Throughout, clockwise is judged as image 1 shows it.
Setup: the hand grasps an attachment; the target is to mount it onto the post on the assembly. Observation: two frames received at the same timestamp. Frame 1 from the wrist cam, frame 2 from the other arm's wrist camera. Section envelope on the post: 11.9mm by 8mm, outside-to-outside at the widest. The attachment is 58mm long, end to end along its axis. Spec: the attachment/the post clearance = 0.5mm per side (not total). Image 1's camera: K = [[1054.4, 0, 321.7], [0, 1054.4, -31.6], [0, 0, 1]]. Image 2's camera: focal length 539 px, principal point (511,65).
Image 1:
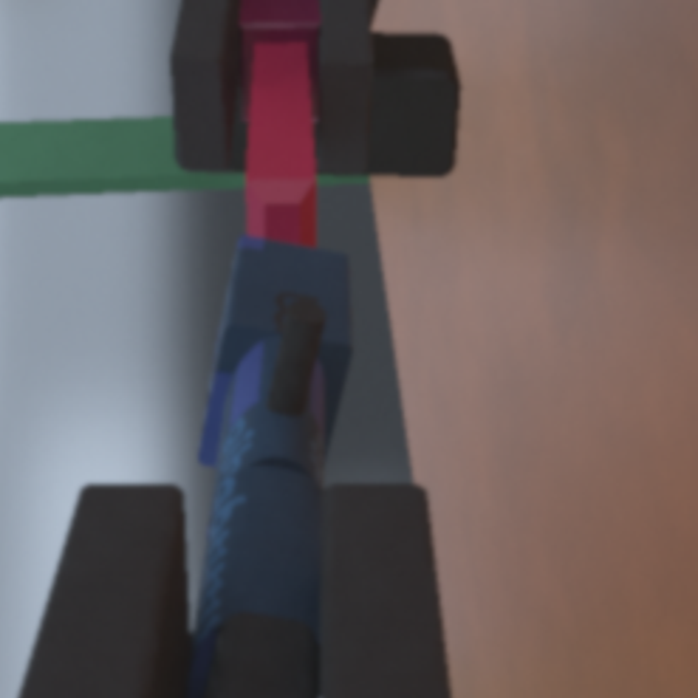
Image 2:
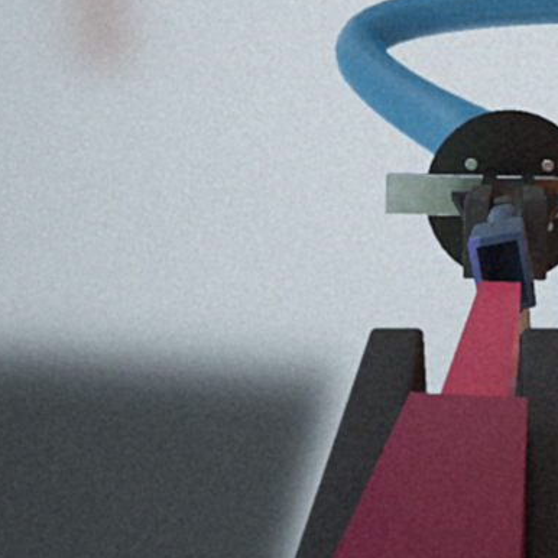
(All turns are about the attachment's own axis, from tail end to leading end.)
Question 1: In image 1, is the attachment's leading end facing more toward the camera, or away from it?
away
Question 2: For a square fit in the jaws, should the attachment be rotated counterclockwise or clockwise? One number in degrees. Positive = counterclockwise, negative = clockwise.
12
